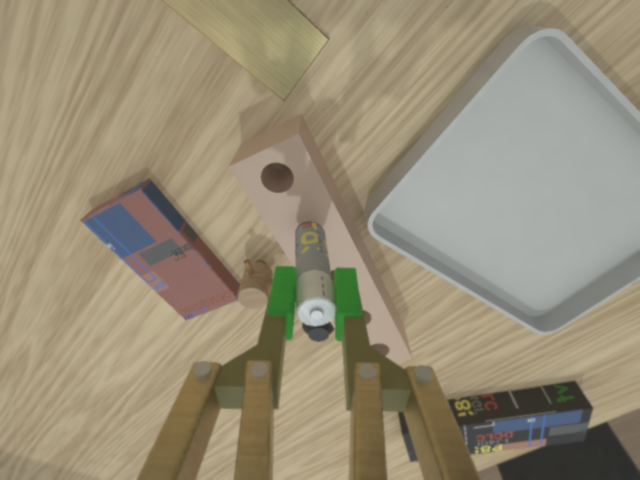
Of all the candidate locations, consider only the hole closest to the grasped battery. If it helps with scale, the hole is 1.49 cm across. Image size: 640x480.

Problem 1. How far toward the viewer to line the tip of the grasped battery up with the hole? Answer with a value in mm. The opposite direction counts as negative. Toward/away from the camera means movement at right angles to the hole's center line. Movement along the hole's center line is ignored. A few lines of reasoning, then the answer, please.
Tip at [310, 234], hole at [310, 234]
Gap along the axis ≈ 7.8 mm
Pushed straight in, it lands at [310, 226]
Its miss has a component of 8.2 px toward the viewer
Scale that way ≈ 1.69 px/mm
Offset = 8.2 / 1.69 = 4.9 mm
Answer: -4.9

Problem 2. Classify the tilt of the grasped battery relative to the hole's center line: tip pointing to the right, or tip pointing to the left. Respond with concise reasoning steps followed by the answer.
Tip at [310, 234]
50 mm back along its center line: [316, 312]
If it were straight, that would be at [306, 314]
The difference has a component of 10.2 px to the right
At about 2.83 px/mm, that's 10.2 / 2.83 = 3.6 mm
Its tail end leans asin(3.6 / 50) = 4° that way, so its tip points to the left
Answer: Left
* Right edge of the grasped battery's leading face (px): [325, 235]
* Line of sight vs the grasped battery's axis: 33°
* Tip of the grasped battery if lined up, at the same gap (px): [309, 243]
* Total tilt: 4°
